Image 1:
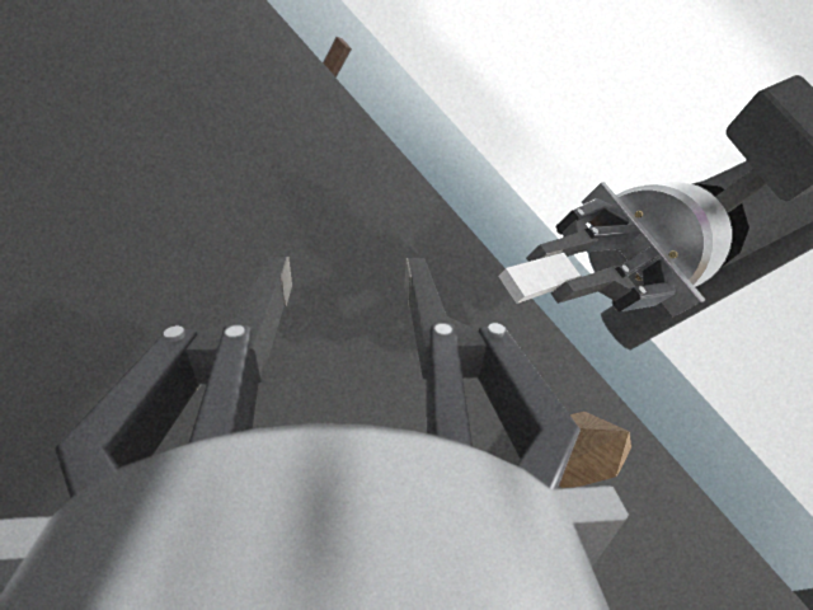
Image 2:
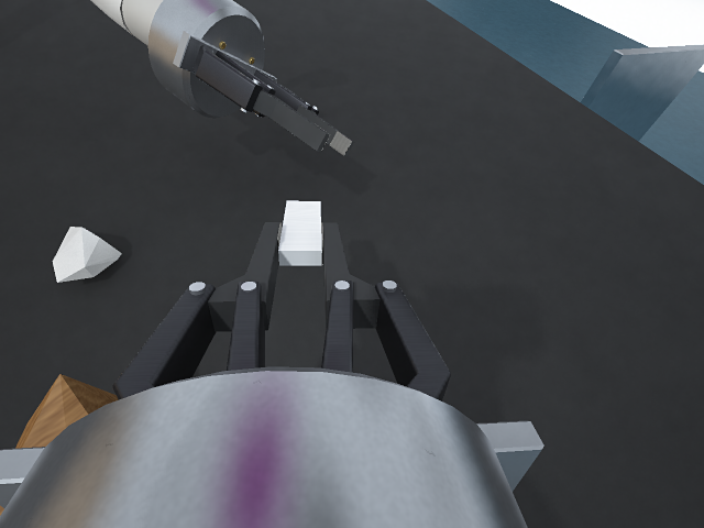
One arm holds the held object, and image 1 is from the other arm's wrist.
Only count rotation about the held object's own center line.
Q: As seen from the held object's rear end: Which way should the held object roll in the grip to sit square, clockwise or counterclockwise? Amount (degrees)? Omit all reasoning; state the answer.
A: 0°
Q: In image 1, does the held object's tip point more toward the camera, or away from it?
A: toward
